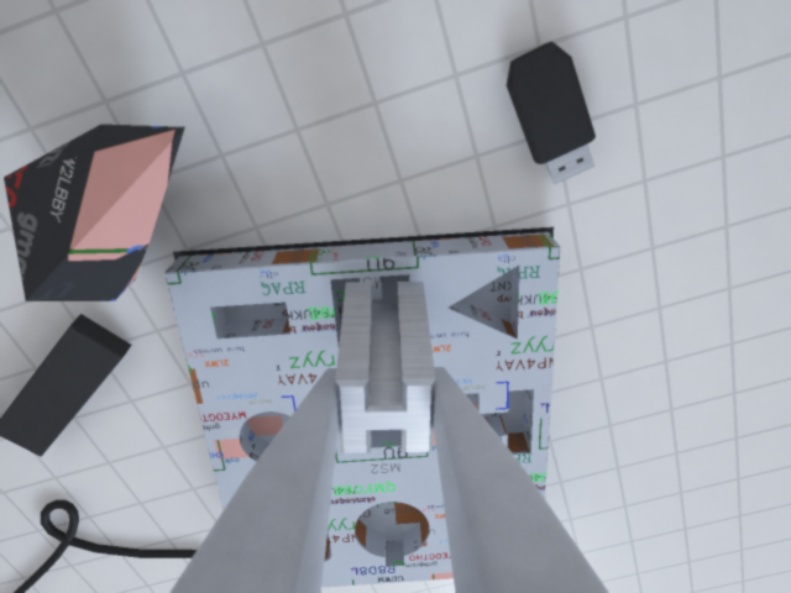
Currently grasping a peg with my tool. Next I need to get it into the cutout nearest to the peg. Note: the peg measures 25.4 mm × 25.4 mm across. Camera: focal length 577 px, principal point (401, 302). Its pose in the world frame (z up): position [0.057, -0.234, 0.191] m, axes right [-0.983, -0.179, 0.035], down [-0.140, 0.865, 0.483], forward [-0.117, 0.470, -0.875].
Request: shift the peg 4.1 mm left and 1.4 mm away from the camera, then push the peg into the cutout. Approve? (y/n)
No. Tilt the peg's back end 6° toward the camera, pivoting on its tip. Roll it 3° counterclockwise, as seen from its back end. Then make that move, and slide it straight in.
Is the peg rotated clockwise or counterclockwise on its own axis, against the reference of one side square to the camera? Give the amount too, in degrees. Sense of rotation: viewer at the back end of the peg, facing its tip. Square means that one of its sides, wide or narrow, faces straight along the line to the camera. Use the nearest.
0°
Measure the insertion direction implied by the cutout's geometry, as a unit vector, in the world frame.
[-0.02, 0.07, -1.00]
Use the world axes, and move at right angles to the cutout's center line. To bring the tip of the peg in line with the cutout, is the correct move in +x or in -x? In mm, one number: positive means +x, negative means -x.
3.9
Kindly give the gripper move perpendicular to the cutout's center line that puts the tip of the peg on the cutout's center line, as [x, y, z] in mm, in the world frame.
[3.9, 2.0, 0.1]
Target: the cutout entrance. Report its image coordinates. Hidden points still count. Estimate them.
(373, 312)
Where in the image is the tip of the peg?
(385, 312)
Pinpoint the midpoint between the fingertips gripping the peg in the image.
(385, 380)
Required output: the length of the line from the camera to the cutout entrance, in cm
20.1 cm
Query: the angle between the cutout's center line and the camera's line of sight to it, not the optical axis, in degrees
26
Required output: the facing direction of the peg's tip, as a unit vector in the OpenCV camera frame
[-0.03, -0.52, 0.86]
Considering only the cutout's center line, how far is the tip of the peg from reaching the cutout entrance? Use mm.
2.6 mm
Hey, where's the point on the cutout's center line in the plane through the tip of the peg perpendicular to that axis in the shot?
(372, 316)
